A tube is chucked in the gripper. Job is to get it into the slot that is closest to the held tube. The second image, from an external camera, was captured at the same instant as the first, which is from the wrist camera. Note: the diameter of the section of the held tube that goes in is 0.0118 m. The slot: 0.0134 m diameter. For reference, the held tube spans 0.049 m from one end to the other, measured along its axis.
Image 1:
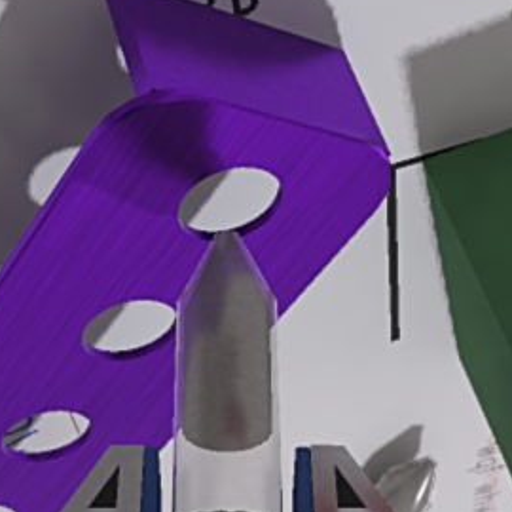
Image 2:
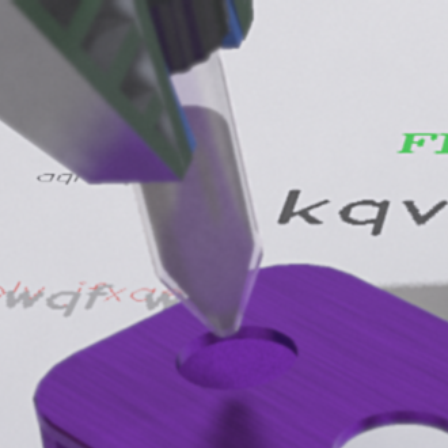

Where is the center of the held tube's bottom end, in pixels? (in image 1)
(227, 236)
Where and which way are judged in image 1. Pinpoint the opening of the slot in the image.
(230, 205)
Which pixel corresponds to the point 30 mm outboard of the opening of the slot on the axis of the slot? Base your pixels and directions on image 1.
(299, 405)
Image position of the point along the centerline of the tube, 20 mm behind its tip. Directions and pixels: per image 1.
(227, 376)
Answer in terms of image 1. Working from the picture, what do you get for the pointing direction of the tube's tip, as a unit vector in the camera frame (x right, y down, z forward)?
[-0.01, -0.82, 0.58]
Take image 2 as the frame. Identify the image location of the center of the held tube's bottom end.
(225, 326)
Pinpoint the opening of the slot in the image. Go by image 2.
(236, 357)
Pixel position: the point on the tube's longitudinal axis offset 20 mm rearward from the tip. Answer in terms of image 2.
(192, 189)
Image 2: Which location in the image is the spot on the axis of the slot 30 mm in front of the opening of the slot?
(207, 108)
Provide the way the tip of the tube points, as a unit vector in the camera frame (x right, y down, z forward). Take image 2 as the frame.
[0.13, 0.70, 0.70]
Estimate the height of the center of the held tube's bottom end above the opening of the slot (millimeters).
4.8
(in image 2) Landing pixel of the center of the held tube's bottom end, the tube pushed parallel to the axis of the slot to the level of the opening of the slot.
(229, 365)
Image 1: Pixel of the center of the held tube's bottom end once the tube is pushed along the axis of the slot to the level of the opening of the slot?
(217, 207)
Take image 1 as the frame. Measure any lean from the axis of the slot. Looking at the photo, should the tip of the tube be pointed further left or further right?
It should be pointed further left.
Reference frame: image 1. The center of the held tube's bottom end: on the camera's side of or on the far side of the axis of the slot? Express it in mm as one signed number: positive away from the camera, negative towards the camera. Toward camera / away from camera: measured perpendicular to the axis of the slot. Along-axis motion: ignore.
-0.6
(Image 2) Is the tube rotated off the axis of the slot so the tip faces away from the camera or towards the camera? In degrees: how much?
14° away
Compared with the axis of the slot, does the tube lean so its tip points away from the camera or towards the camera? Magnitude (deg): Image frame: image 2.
14° away
